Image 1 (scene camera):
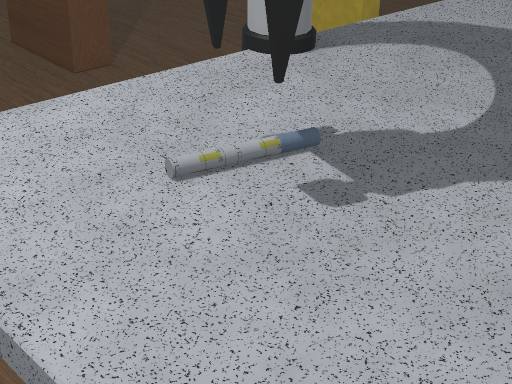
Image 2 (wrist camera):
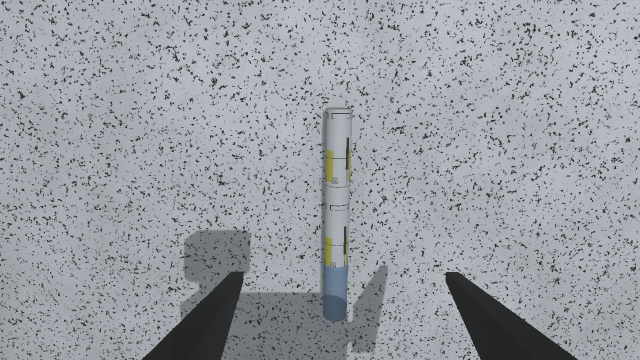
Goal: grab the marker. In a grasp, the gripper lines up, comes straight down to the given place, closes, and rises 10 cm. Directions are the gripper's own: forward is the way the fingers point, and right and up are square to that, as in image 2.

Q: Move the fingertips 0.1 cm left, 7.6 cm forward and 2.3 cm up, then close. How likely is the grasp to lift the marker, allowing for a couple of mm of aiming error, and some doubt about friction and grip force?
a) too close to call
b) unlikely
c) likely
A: c
